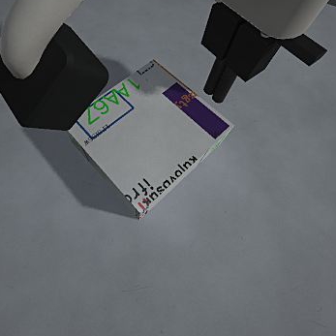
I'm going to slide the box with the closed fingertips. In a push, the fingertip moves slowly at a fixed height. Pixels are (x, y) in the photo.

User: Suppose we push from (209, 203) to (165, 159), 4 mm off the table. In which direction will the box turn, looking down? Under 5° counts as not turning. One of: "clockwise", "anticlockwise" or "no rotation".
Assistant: no rotation
